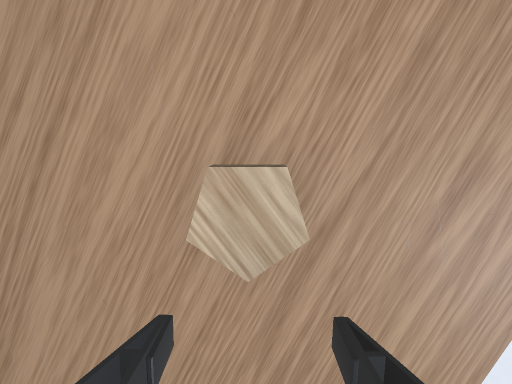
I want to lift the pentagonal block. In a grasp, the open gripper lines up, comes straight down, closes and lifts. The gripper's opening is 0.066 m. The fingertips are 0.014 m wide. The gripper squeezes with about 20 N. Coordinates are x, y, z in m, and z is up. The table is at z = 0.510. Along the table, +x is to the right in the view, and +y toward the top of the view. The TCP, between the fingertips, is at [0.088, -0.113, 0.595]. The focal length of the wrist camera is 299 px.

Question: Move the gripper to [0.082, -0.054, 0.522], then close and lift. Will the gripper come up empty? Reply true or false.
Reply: false

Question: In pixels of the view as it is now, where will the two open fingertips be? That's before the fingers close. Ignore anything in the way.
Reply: [191, 170] and [297, 172]

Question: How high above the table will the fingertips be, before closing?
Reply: 0.012 m

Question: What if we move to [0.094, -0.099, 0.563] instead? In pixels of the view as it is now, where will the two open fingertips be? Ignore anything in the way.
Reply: [201, 266] and [330, 268]

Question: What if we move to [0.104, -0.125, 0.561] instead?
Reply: [222, 310] and [346, 312]

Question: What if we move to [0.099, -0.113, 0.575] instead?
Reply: [208, 304] and [345, 306]

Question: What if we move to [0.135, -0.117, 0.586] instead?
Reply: [284, 326] and [431, 328]
